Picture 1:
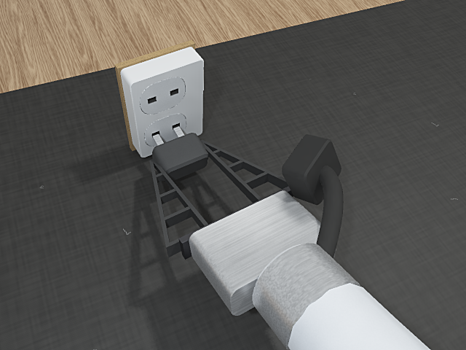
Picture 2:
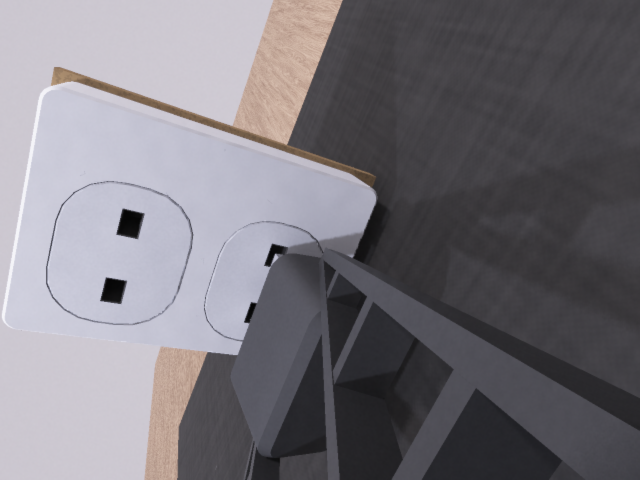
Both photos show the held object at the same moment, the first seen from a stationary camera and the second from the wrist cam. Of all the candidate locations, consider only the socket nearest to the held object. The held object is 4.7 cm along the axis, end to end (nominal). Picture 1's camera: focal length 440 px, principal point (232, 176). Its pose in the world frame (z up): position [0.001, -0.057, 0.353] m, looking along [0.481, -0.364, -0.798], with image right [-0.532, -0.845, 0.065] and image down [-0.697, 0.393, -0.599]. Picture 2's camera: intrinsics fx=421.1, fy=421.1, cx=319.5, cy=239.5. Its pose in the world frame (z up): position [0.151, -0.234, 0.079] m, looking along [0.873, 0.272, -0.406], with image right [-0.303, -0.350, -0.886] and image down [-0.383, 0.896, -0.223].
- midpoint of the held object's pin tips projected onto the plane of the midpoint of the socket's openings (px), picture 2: (265, 288)
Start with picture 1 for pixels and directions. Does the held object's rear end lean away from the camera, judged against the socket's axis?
yes
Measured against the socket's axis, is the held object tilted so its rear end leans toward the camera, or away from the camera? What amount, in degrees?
away, 8 deg
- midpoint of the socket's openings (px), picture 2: (265, 285)
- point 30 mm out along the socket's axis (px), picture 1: (180, 150)
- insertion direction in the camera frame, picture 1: [-0.53, -0.70, 0.48]
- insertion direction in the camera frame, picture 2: [-0.30, -0.38, 0.87]
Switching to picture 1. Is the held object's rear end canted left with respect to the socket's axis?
yes
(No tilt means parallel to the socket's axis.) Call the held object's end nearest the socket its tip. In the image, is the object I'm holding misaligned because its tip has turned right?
Yes
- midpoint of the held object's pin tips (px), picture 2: (266, 291)
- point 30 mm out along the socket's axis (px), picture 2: (286, 338)
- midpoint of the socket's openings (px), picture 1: (166, 130)
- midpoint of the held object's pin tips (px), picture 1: (165, 131)
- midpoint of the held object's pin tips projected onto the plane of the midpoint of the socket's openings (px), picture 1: (165, 130)
